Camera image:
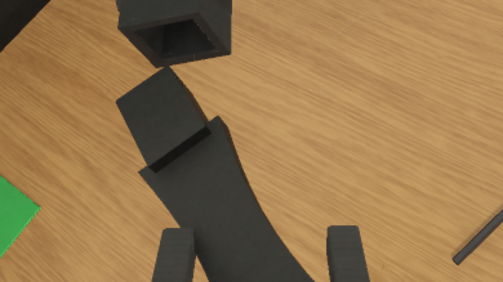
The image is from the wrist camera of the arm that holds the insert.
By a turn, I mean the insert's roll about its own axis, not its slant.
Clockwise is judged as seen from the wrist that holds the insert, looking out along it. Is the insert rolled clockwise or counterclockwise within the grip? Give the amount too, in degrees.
18 degrees counterclockwise
